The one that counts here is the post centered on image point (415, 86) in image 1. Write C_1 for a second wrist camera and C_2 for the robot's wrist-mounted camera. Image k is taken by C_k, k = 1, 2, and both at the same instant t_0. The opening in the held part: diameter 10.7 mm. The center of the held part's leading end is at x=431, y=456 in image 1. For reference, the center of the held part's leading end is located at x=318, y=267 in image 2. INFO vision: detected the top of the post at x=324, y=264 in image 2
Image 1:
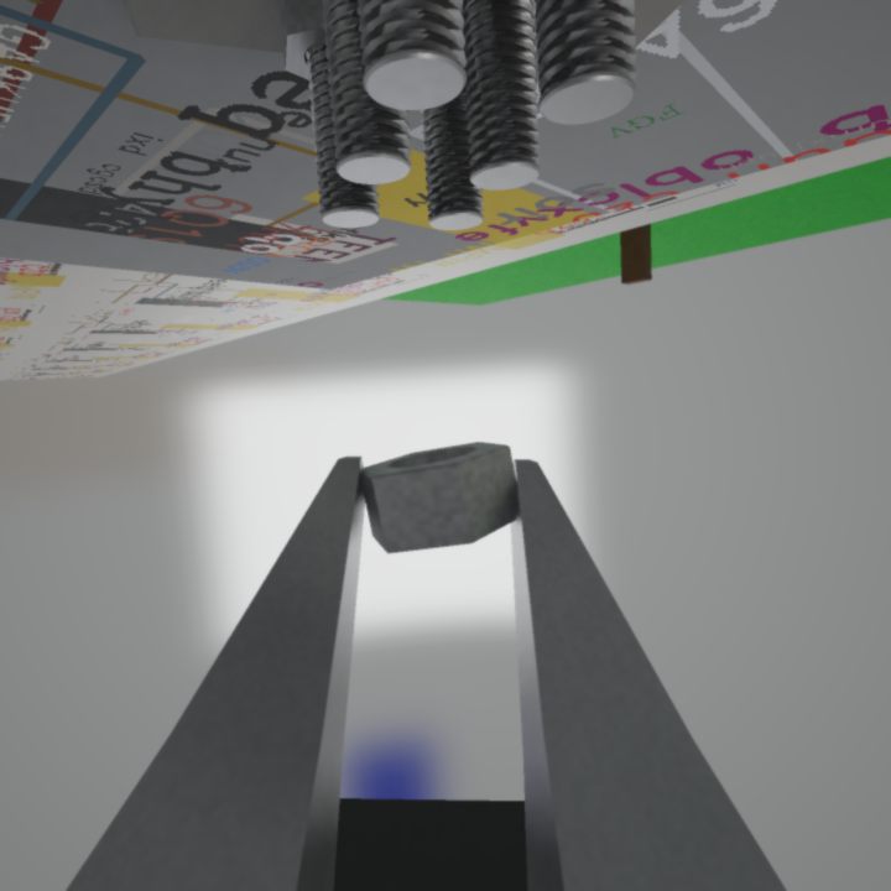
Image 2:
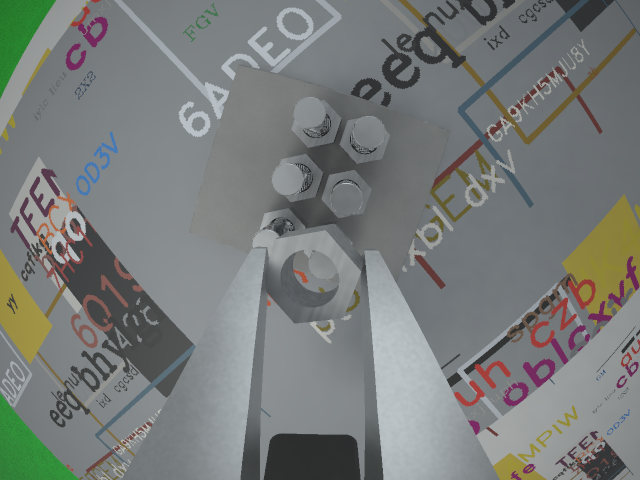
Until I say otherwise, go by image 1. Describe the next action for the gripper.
Swing the held part's back end 7 deg left, pivoting on its leading end. Shift the held part 1 mm right and 9 mm to the near side. Then push it straight on.
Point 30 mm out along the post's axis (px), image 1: x=436, y=407
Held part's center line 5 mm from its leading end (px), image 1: x=439, y=498
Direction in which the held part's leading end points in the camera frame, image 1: [-0.19, -0.98, -0.11]
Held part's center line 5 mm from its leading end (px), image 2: x=313, y=273
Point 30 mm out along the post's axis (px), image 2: x=315, y=299
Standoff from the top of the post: 36 mm
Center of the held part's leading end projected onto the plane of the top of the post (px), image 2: x=328, y=235
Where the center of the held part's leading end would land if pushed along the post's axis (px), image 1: x=410, y=131

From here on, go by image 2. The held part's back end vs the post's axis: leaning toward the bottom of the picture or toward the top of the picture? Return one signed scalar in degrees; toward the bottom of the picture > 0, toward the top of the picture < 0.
0
